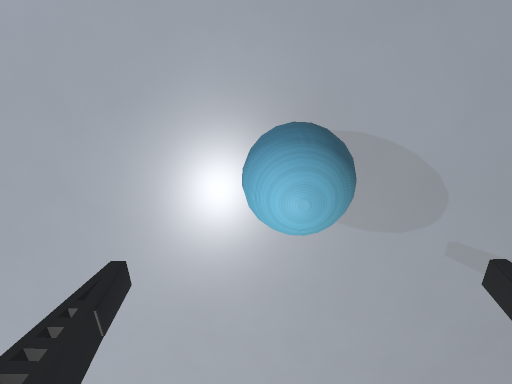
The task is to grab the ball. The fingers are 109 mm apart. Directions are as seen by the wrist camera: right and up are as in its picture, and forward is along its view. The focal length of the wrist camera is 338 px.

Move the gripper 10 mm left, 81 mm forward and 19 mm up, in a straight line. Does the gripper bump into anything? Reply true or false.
false

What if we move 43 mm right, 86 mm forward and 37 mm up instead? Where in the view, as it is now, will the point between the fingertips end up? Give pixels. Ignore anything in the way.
[359, 171]

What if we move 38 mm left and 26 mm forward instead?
[195, 257]
